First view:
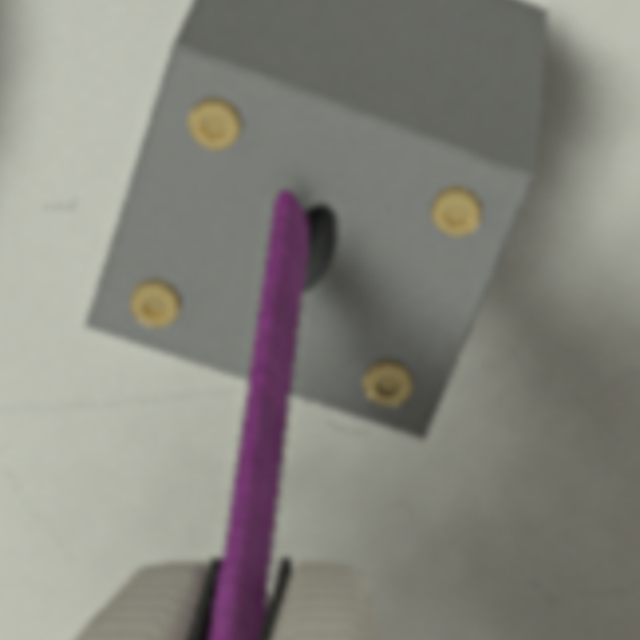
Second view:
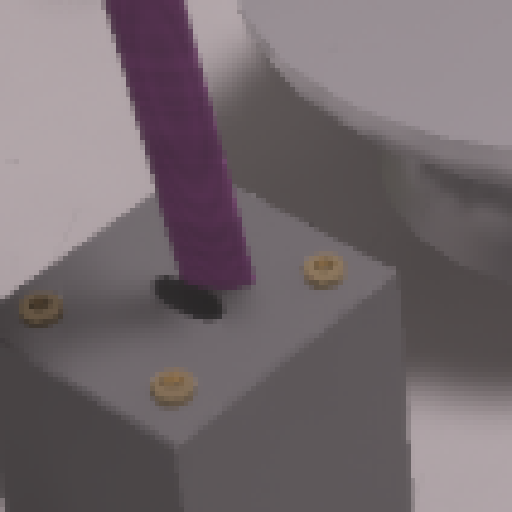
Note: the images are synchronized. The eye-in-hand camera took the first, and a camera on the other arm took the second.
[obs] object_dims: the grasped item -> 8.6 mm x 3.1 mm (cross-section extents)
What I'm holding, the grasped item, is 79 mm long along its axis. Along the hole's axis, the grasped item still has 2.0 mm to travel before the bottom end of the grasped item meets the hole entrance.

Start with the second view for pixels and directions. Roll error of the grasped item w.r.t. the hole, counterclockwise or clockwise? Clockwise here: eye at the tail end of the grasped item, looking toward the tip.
Counterclockwise
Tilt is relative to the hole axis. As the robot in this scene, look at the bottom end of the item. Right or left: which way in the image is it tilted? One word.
right
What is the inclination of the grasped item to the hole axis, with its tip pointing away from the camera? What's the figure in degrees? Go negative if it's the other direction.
0
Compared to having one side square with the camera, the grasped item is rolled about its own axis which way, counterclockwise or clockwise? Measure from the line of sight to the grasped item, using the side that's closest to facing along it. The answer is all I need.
Clockwise
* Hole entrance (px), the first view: (310, 249)
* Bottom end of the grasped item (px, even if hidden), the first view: (290, 227)
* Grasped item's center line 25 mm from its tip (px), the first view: (269, 388)
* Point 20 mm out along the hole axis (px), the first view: (282, 355)
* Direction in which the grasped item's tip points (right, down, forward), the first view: [-0.09, -0.61, 0.78]
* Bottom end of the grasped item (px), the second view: (218, 281)
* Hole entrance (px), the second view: (187, 298)
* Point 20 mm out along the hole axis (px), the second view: (168, 148)
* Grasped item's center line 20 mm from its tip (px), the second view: (179, 133)
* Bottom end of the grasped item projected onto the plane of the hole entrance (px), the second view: (220, 295)
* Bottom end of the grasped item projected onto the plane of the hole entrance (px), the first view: (293, 218)
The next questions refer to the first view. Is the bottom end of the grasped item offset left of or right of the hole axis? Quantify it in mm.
2.2 mm left
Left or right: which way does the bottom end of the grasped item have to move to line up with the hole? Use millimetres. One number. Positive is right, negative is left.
2.2
